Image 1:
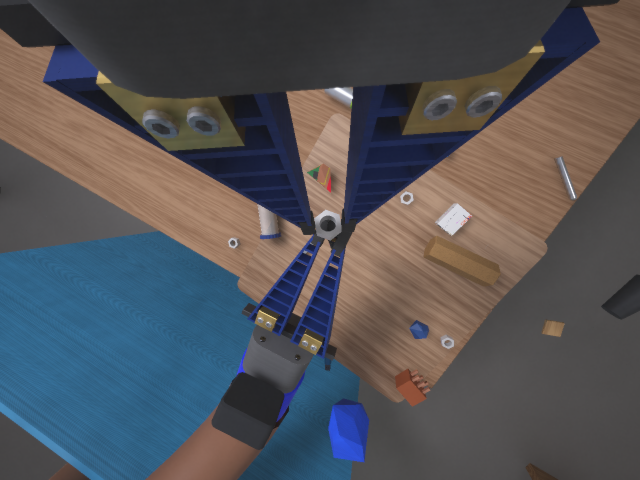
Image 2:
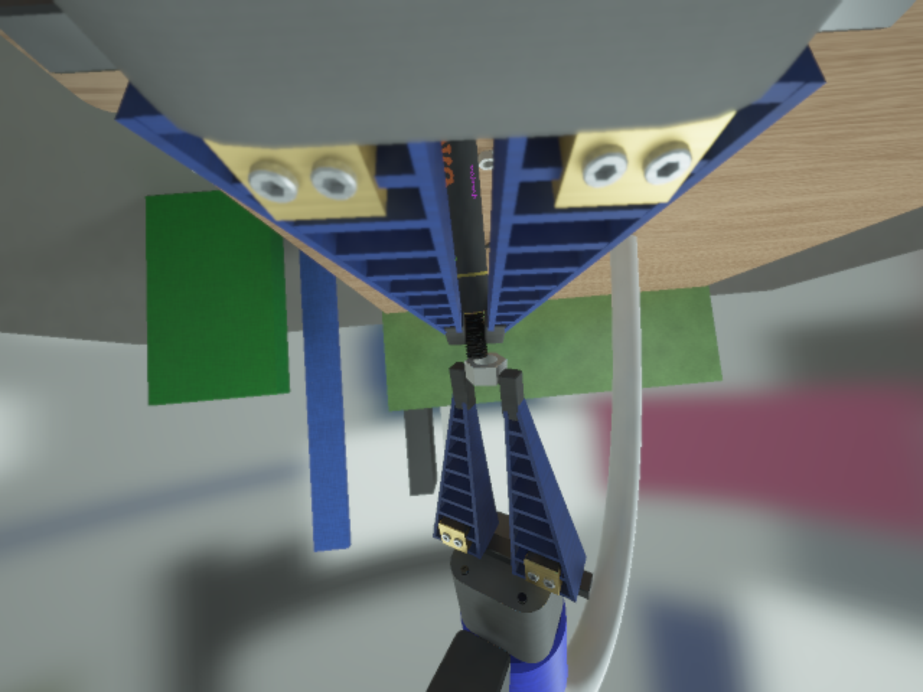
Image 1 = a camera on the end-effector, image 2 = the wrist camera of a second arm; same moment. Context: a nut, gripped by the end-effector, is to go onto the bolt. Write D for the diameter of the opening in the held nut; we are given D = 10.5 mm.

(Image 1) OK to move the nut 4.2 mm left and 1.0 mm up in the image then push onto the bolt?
No. That move goes the wrong way. Swing the nut's tail end 3° left and 5° down in the image, pivoting on its leading end. Move the nut 4.2 mm right and 1.0 mm up in the image. Then slide it straight on.
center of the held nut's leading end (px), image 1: [328, 227]
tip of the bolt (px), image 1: [334, 226]
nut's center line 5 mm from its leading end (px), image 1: [328, 225]
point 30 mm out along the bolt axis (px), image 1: [332, 214]
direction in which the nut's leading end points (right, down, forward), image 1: [0.01, 0.22, 0.97]
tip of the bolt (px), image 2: [477, 356]
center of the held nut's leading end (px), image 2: [485, 359]
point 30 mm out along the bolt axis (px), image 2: [483, 417]
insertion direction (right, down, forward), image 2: [-0.10, -0.96, -0.27]
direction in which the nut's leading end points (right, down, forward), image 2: [-0.08, -0.93, -0.36]
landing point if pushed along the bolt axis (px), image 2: [485, 357]
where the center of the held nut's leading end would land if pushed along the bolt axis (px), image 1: [328, 227]
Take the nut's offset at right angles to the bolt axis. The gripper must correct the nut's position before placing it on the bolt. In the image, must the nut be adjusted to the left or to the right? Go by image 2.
To the left
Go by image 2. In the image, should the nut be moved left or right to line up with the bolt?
Left
